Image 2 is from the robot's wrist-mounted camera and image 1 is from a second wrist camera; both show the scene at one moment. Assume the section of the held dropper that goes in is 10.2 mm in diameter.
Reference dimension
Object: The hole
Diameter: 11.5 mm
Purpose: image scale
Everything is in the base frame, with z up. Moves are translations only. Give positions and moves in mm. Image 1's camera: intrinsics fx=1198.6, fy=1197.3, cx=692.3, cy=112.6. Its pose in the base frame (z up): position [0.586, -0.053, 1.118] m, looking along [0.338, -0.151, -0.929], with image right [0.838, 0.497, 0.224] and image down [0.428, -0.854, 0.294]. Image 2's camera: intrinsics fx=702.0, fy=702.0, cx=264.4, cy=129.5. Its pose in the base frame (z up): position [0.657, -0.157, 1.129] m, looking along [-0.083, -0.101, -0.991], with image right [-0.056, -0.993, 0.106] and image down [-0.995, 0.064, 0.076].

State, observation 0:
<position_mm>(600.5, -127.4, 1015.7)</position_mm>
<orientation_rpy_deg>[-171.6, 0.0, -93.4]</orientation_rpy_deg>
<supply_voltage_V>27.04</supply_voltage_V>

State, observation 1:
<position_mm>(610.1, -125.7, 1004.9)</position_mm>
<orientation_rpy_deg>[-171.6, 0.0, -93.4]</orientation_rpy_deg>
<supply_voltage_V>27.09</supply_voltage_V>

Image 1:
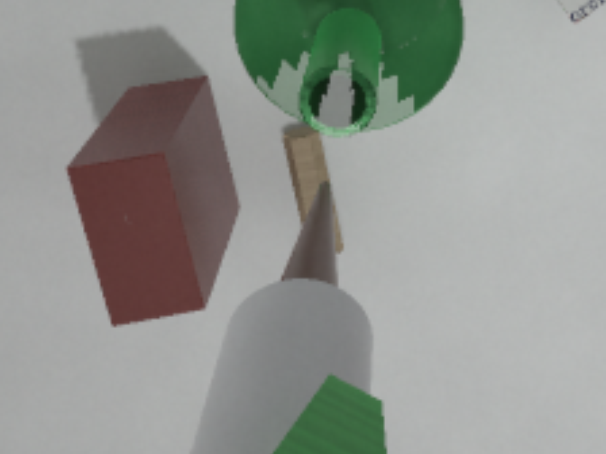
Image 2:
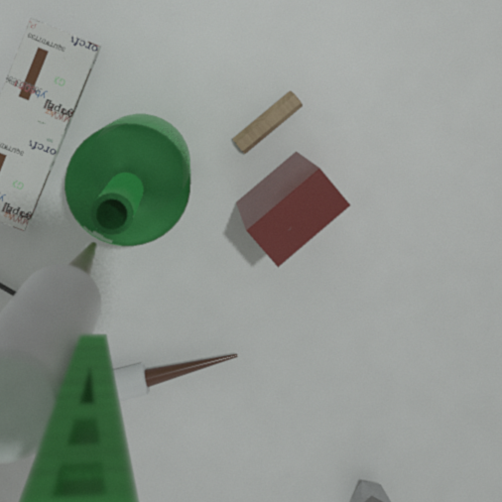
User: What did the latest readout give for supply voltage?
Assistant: 27.09 V
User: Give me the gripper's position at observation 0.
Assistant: (600.5, -127.4, 1015.7)
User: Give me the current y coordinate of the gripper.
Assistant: -125.7 mm
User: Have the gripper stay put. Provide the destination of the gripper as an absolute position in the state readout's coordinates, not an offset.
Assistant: (610.1, -125.7, 1004.9)
